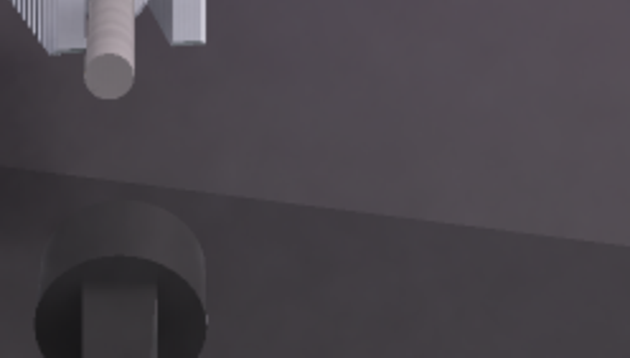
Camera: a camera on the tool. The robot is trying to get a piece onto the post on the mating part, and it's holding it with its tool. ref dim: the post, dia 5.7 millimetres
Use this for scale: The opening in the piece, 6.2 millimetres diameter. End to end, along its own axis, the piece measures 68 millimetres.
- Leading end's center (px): (123, 266)
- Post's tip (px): (109, 76)
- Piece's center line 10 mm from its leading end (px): (120, 335)
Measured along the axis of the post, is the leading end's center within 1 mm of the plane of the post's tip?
No
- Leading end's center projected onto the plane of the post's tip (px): (124, 134)
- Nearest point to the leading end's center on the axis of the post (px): (104, 200)
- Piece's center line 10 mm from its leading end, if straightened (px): (122, 324)
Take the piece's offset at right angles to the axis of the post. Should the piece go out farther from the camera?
No
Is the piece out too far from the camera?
Yes
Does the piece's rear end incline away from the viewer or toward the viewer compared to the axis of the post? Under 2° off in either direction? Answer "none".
Away
